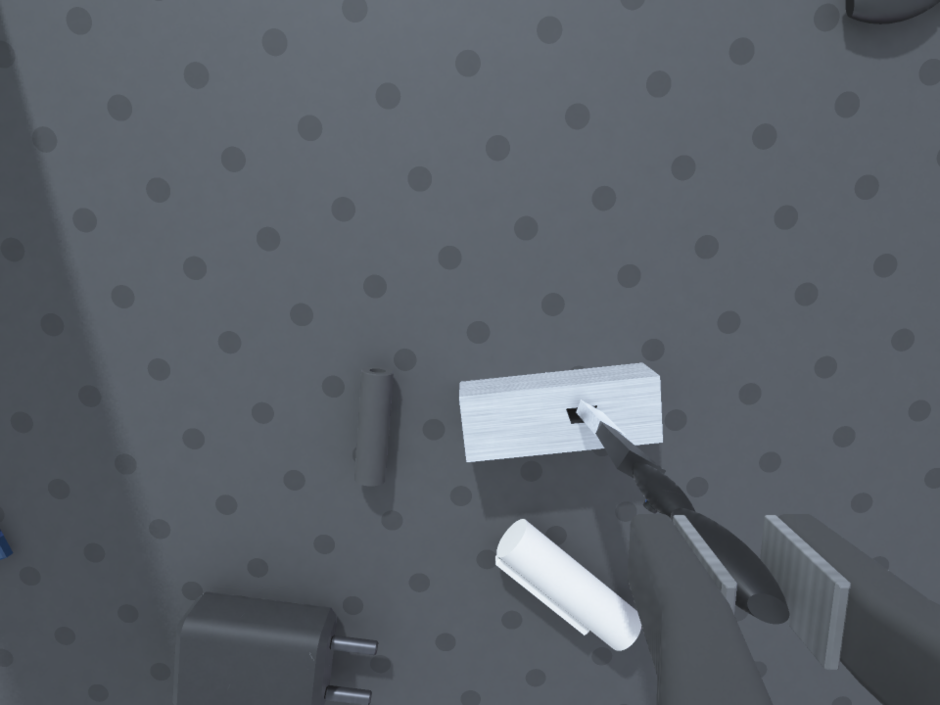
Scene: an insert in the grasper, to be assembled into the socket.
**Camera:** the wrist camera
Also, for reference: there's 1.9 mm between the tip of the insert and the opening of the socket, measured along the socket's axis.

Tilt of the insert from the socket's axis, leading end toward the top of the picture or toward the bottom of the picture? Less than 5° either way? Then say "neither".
neither
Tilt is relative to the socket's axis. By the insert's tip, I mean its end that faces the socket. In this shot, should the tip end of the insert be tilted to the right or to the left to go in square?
It should be tilted to the right.
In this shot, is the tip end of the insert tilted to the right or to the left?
It's tilted to the left.
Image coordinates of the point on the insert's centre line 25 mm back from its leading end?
(616, 442)
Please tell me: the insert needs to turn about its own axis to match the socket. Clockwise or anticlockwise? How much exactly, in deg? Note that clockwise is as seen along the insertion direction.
37.1° anticlockwise
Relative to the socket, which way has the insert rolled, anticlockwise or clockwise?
Clockwise
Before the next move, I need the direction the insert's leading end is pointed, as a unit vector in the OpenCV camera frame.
[-0.08, -0.20, 0.98]
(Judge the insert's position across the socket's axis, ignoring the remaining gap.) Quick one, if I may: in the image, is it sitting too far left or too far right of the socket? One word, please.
right
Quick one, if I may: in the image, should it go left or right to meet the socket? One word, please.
left
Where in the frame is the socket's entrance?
(582, 414)
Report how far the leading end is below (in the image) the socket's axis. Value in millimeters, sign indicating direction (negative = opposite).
-1.6
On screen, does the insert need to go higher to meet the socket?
No
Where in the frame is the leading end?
(588, 411)
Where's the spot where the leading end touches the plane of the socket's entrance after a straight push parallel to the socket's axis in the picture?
(586, 409)
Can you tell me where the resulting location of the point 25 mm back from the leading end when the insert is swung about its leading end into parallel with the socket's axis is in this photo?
(608, 442)
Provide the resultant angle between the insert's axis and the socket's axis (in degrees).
4.6
